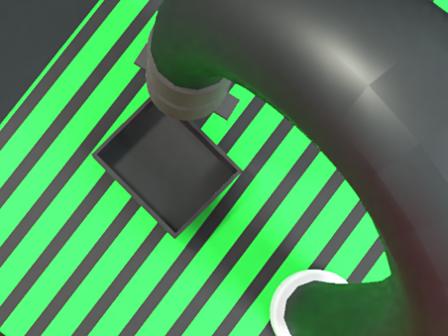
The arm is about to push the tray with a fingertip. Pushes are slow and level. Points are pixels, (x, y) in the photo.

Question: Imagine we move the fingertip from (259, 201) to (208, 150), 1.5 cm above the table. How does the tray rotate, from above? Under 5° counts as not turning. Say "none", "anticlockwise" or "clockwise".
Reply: anticlockwise
